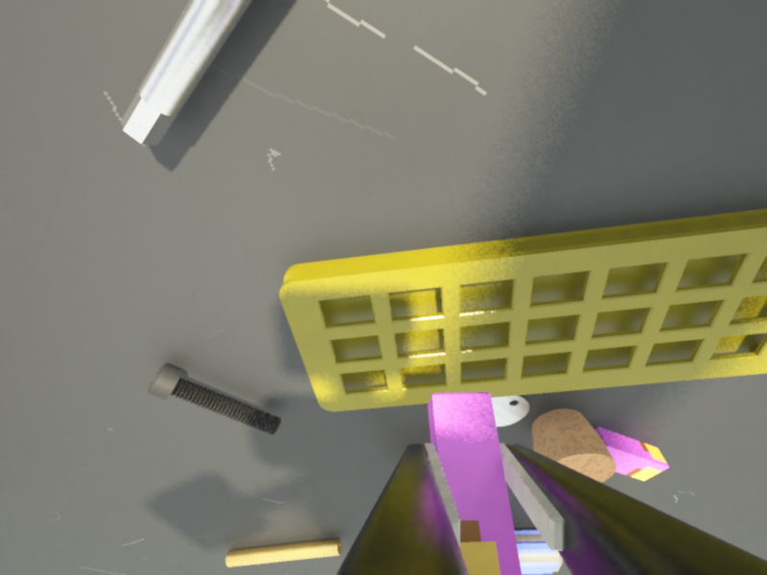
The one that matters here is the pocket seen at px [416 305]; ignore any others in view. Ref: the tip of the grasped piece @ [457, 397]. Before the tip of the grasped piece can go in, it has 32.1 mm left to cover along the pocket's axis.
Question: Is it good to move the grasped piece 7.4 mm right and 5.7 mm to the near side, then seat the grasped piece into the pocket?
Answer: Not yet. That move goes the wrong way. Tilt the grasped piece's back end 3 degrees right and 21 degrees to the near side, pivoting on its leading end. Twist it 8 degrees counterclockwise, as seen from its back end. Move the grasped piece 7.4 mm left and 5.7 mm to the near side. Then slide it straight in.
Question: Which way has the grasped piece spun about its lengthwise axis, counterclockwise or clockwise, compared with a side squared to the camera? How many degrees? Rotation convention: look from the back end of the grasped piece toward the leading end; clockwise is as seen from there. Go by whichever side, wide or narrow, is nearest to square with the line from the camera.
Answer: Clockwise, 12 degrees
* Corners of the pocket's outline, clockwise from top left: [388, 293], [441, 288], [442, 316], [392, 321]
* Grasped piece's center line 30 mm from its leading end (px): [475, 534]
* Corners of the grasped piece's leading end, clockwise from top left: [433, 393], [487, 392], [479, 401], [429, 402]
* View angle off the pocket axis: 40 degrees
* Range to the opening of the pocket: 12.6 cm
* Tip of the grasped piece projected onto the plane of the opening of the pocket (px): [441, 315]
